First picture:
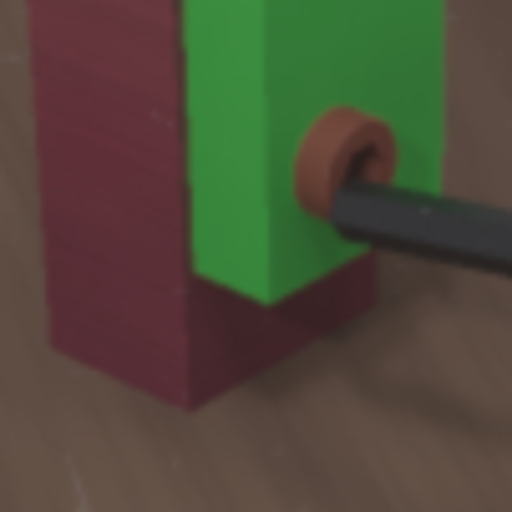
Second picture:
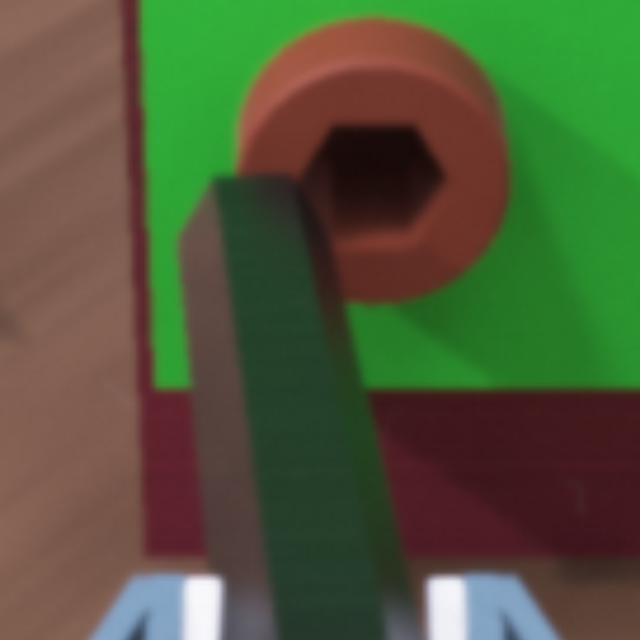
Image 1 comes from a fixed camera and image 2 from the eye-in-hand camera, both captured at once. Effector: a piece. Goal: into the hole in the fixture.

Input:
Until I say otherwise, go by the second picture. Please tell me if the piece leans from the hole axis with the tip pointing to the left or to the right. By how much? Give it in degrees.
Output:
left, 4°

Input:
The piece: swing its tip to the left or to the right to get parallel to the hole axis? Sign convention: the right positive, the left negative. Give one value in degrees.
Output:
+4
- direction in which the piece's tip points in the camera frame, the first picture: [-0.81, -0.29, 0.50]
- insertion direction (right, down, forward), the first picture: [-0.77, -0.43, 0.47]

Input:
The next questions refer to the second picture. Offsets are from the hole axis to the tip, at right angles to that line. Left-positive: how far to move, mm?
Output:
-7 mm

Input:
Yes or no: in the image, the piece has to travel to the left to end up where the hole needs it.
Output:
No
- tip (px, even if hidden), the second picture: [252, 234]
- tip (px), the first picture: [345, 208]
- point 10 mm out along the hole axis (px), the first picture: [414, 196]
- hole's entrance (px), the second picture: [373, 187]
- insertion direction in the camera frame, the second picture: [0.00, -0.59, 0.81]
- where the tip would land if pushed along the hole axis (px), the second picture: [253, 211]
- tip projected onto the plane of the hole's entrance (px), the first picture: [329, 202]
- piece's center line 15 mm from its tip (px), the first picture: [429, 226]
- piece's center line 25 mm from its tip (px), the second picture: [279, 401]

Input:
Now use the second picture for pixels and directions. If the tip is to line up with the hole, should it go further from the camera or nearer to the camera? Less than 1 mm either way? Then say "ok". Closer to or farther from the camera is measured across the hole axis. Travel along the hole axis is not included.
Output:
nearer

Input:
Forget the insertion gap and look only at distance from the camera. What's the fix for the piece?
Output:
Move it toward the camera.

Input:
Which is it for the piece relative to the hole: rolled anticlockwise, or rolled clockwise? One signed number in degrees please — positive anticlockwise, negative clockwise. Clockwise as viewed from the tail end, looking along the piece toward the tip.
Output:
0
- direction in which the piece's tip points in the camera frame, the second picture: [-0.08, -0.48, 0.87]
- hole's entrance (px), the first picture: [362, 174]

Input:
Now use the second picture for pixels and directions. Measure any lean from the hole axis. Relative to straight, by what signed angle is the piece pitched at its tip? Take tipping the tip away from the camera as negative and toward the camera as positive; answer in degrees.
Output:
-7°

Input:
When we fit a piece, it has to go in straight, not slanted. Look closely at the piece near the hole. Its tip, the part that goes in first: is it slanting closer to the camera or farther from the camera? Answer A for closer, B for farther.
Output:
B

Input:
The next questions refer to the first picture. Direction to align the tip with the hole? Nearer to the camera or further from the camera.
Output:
further

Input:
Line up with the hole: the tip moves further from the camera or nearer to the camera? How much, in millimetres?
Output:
further, 5 mm

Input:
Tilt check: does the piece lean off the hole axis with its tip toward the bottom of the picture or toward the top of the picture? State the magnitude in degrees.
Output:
down, 9°

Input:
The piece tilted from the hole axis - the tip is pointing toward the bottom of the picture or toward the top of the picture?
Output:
down
